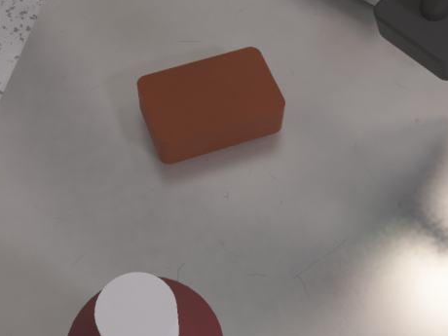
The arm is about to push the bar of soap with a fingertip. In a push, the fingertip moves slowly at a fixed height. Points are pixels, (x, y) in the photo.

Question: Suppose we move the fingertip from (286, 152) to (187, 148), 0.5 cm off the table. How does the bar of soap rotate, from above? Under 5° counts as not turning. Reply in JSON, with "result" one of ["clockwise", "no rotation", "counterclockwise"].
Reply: {"result": "clockwise"}

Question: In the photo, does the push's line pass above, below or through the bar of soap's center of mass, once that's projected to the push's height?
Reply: Below it

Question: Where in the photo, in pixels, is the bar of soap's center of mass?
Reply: (210, 104)

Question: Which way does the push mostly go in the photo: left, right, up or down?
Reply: left
